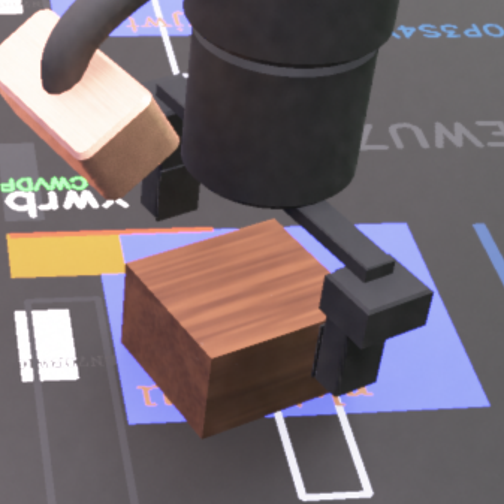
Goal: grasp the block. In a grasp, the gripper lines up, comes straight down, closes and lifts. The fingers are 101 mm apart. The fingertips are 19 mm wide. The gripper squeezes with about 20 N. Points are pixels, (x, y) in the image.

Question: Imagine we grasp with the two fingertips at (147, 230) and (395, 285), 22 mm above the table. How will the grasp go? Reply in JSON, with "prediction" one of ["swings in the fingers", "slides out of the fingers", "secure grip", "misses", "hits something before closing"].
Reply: {"prediction": "slides out of the fingers"}
